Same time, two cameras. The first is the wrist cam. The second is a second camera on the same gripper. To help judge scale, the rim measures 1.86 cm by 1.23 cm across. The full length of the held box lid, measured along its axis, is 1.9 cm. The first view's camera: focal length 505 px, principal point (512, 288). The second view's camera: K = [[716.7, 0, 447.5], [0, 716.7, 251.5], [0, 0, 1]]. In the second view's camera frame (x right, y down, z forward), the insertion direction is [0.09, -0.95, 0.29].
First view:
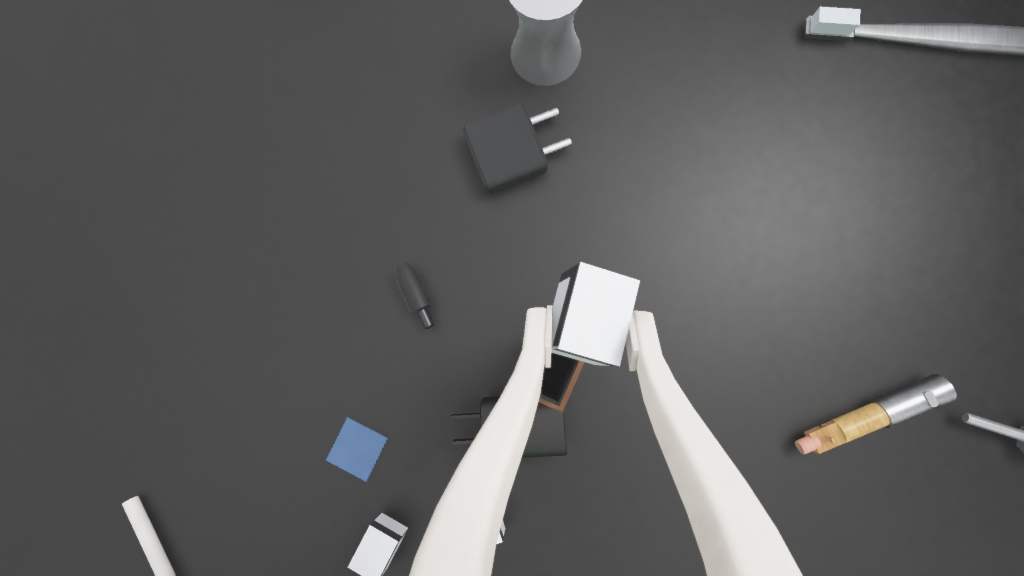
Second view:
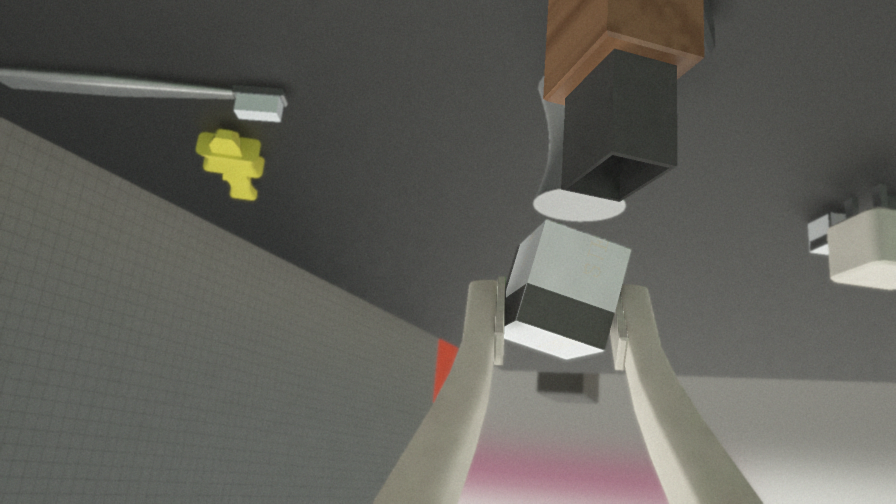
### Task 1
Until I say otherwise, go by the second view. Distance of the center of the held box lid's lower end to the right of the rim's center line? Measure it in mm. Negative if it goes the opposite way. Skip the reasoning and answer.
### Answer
-8

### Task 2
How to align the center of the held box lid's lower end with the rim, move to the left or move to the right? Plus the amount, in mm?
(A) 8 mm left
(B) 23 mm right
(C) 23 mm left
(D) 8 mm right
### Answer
D

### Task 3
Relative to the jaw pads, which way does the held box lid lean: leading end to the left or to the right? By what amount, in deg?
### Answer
Right, 15°

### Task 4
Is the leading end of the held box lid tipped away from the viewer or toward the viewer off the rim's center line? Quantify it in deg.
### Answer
0°

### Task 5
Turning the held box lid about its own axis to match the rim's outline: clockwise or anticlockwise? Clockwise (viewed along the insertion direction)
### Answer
Clockwise

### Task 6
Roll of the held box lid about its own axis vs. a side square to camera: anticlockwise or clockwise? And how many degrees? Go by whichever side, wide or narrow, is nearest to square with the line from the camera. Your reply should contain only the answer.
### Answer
Clockwise, 13°

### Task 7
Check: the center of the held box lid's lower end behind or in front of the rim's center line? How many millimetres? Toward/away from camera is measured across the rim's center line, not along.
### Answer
Behind, 14 mm

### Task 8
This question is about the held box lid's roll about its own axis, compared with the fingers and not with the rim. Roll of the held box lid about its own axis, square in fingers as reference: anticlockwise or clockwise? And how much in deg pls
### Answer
Clockwise, 13°

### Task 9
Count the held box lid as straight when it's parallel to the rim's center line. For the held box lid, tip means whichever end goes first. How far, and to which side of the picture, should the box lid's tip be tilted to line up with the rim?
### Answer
13° to the left

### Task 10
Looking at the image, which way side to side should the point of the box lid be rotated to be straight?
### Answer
Left
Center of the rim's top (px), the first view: (553, 369)
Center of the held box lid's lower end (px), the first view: (577, 319)
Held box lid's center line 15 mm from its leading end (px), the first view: (594, 315)
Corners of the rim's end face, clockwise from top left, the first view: (547, 332), (584, 349), (559, 406), (522, 389)
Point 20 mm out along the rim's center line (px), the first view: (554, 372)
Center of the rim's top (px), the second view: (616, 178)
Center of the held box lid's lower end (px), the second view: (570, 246)
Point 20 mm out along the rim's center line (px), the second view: (613, 288)
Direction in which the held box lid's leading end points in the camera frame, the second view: [0.30, -0.92, 0.24]
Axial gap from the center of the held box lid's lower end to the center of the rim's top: 8 mm
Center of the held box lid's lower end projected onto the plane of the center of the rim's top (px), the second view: (571, 207)
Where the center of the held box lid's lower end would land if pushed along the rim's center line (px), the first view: (576, 320)

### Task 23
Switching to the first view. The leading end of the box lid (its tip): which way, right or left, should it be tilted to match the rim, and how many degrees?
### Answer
Right, 13°

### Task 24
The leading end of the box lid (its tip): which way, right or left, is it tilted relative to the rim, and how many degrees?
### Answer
Left, 13°

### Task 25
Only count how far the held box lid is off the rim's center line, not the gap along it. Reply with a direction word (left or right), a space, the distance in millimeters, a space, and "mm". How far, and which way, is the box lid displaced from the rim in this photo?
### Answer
right 7 mm
